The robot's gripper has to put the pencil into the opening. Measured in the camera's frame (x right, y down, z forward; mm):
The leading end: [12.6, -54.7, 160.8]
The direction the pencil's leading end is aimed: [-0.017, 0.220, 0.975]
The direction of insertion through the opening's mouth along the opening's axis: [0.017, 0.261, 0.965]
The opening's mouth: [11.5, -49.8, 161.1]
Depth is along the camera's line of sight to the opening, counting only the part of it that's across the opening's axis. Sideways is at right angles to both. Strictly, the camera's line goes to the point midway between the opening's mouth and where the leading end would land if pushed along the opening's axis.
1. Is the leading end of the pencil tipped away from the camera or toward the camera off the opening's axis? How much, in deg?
2.2 degrees away
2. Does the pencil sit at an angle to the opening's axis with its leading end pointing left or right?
left
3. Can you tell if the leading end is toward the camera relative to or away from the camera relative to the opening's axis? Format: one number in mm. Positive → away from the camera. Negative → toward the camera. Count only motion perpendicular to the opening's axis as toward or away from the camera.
5
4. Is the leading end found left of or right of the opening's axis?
right
